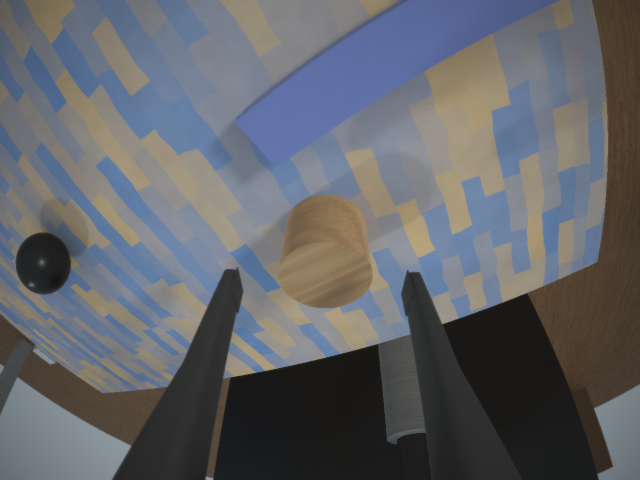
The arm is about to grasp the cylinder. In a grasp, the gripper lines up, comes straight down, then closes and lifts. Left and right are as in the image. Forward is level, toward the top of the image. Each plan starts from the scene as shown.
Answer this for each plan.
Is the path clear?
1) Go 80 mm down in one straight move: No
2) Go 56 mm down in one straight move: Yes
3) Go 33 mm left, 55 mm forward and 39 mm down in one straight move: Yes
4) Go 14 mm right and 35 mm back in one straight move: Yes
